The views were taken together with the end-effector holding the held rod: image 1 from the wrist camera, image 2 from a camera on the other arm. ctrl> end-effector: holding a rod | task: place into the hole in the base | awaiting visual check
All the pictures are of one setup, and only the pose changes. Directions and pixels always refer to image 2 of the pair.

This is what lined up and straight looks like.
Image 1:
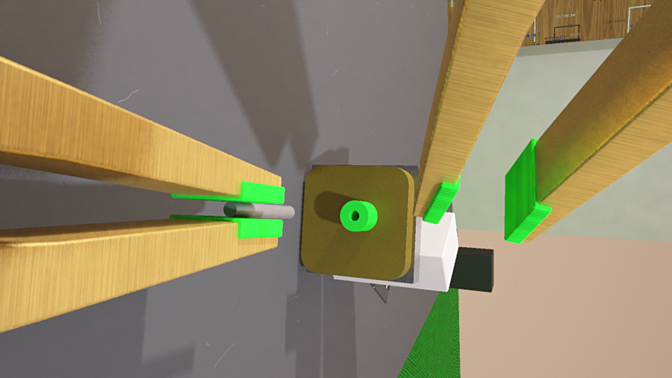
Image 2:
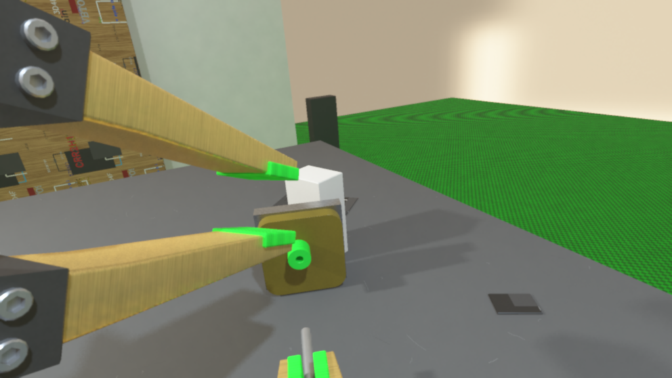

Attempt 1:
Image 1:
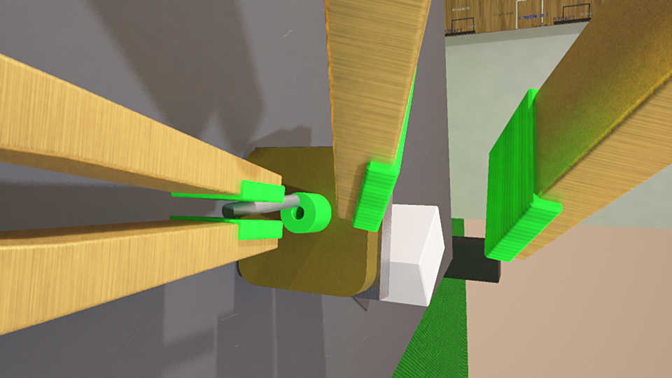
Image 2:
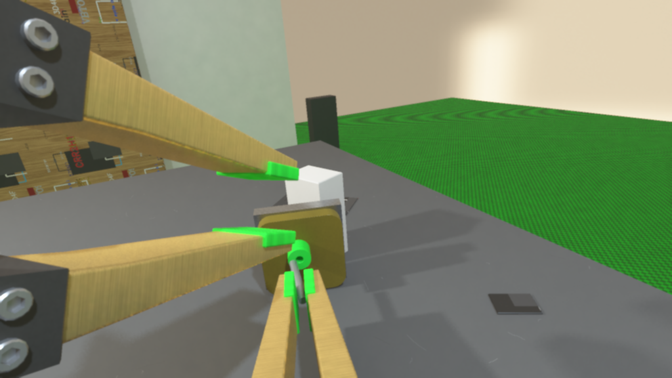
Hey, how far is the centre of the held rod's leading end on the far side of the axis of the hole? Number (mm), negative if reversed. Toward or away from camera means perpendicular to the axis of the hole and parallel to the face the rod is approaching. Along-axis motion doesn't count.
1
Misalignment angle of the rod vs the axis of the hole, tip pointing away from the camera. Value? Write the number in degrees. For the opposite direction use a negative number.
-3.7
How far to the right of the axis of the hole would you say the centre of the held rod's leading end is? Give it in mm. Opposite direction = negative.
-4
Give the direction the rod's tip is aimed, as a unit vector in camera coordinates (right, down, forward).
[-0.26, -0.40, 0.88]

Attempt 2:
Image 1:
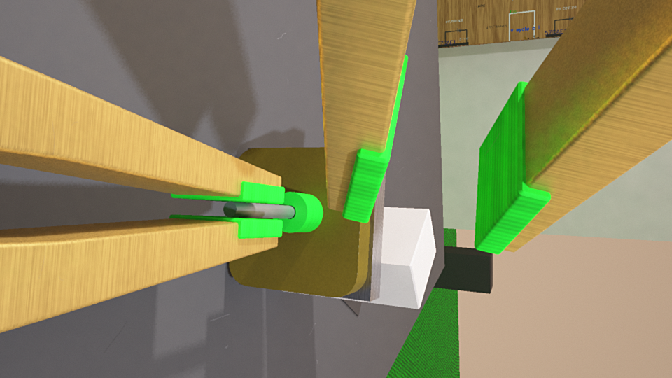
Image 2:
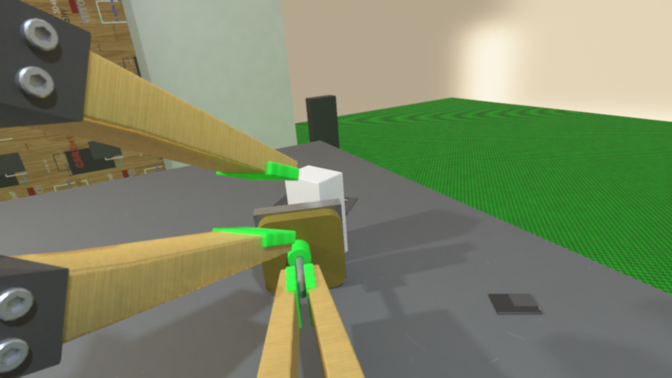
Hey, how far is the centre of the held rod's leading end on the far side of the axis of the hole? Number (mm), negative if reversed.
0
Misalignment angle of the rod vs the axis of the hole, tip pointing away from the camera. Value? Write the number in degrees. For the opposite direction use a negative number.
-0.1
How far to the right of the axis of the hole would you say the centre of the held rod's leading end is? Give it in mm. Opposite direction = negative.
0
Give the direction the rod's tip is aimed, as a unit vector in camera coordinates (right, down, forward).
[-0.14, -0.36, 0.92]
